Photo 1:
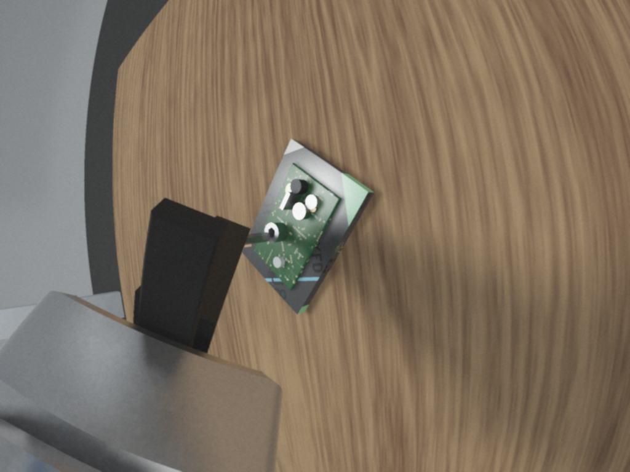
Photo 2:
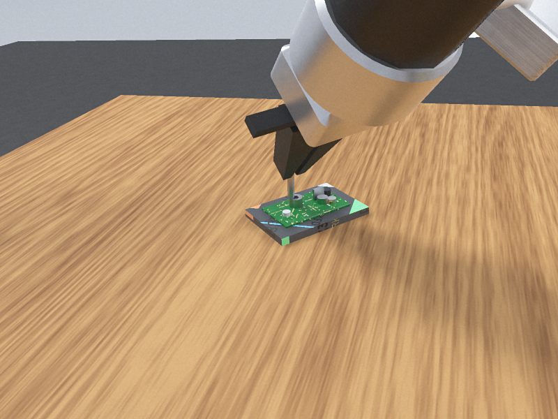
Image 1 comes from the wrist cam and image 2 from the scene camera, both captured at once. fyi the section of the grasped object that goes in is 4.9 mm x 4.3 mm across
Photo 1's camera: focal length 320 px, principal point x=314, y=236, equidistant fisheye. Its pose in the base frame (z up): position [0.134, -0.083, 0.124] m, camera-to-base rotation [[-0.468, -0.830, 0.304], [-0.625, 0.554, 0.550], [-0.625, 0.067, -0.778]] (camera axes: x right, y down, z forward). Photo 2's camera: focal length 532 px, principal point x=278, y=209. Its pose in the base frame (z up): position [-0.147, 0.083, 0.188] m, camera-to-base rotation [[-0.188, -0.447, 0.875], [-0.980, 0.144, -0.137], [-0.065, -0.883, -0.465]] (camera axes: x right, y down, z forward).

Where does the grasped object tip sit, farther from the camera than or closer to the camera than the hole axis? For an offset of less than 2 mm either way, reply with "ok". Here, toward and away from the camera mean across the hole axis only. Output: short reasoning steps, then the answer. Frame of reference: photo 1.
Photo 1: tip at x=267, y=236, hole at x=271, y=232
Photo 2: tip at x=291, y=197, hole at x=295, y=197
Let g be the gap along the axis, d the offset away from photo 1's camera, and s the offset downward in photo 1
s ≈ 1.7 mm
In photo 1 it looks 2.3 mm out along the axis: 0.73 g + 0.69 d - 0.01 s = 2.3
In photo 2 it looks -3.4 mm across the axis (right is positive): -0.94 d - 0.33 s = -3.4
Solving: g = 0.3 mm, d = 3.0 mm
=> Farther
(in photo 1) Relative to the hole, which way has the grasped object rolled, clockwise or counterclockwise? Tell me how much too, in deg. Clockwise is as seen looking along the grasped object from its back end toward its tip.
Hard to tell from this view: probably between 29° clockwise and 6° counterclockwise. A closer look or another angle would help.
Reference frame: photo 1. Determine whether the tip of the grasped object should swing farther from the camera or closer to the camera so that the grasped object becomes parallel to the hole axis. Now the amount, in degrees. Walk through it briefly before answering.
Tip at x=267, y=236
10 mm back along its center line: x=252, y=238
If it were straight, that would be at x=252, y=238
The difference has a component of 0.8 px closer to the camera
At about 1.33 px/mm, that's 0.8 / 1.33 = 0.6 mm
Its back end leans asin(0.6 / 10) = 3° that way, so its tip points farther from the camera
=> Closer, 3°
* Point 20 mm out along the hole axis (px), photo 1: x=239, y=235
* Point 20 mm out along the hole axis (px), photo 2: x=294, y=171
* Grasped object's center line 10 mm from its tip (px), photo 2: x=290, y=185
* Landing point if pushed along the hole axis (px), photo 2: x=291, y=197
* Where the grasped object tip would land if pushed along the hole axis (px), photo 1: x=267, y=236
